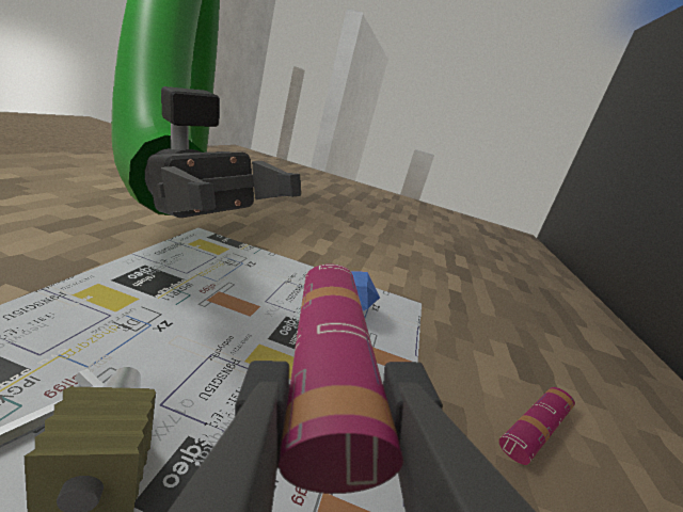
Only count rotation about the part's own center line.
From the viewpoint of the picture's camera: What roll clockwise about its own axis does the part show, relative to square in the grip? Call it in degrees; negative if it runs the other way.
-3

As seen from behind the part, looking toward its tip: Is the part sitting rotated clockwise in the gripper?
no
